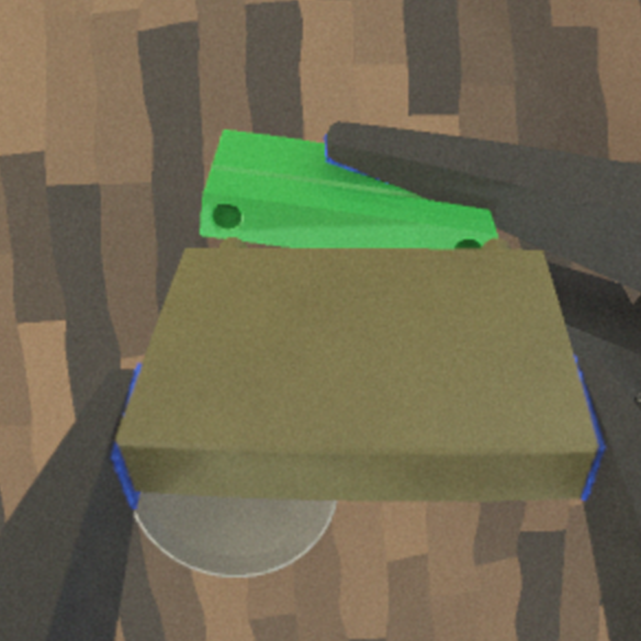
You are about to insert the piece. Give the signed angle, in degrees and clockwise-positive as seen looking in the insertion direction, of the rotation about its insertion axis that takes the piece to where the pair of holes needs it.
+11°
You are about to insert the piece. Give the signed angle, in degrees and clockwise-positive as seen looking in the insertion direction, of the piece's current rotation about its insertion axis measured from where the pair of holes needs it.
-11°
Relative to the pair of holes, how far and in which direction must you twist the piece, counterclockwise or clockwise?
Twist it 11° clockwise.
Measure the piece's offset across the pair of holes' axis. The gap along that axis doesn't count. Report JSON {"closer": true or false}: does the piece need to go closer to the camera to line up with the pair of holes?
{"closer": false}
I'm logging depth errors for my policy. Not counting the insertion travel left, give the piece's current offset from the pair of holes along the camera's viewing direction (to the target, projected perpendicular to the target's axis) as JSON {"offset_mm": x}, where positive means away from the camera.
{"offset_mm": -2.4}
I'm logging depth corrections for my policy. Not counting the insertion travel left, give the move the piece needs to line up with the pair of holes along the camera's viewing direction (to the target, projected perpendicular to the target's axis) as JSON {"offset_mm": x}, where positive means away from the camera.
{"offset_mm": 2.4}
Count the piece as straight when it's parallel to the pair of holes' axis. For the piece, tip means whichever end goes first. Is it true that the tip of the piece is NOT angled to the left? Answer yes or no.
yes
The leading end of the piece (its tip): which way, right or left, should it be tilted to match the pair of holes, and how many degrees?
Left, 3°
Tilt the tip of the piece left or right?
Left
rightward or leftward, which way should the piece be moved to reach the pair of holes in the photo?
leftward
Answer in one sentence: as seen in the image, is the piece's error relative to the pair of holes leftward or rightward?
Its error is rightward.
